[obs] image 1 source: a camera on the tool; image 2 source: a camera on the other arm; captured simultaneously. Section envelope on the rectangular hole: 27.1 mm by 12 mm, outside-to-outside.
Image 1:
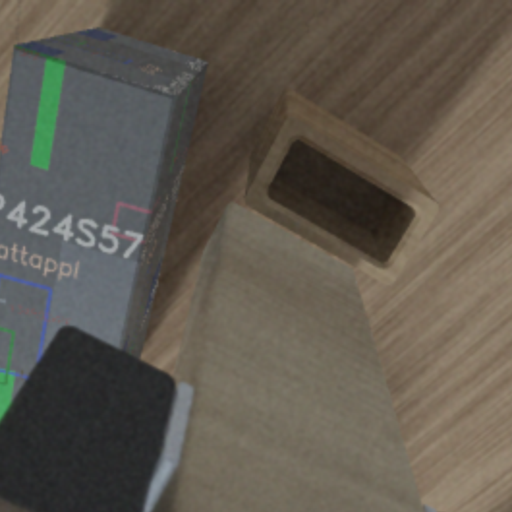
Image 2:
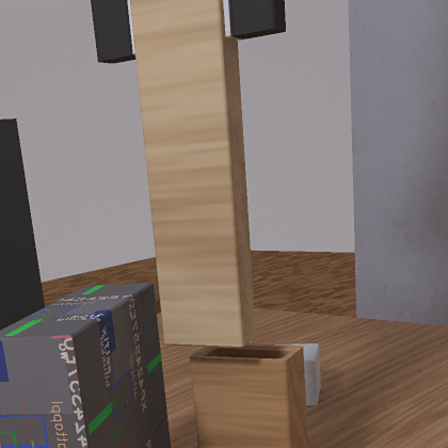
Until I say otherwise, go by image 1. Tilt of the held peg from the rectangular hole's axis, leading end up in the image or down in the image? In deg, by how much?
0°
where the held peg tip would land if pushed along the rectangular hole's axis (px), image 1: [279, 253]
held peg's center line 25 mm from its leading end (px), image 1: [280, 305]
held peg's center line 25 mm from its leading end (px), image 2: [203, 261]
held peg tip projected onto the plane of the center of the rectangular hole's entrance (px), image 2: [211, 362]

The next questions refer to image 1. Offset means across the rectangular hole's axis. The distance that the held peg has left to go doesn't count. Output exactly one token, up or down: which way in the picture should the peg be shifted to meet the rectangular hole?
up
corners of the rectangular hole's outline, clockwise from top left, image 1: [295, 138], [419, 212], [385, 266], [264, 196]
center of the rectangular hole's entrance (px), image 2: [246, 351]
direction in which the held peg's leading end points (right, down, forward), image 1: [-0.03, -0.47, 0.88]
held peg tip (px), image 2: [209, 342]
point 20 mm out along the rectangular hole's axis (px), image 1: [350, 229]
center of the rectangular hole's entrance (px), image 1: [342, 204]
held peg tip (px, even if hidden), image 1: [279, 262]
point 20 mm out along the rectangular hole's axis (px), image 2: [241, 290]

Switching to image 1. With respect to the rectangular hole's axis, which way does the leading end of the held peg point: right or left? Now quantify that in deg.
0°
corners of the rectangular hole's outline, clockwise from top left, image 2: [200, 355], [215, 345], [292, 347], [279, 358]
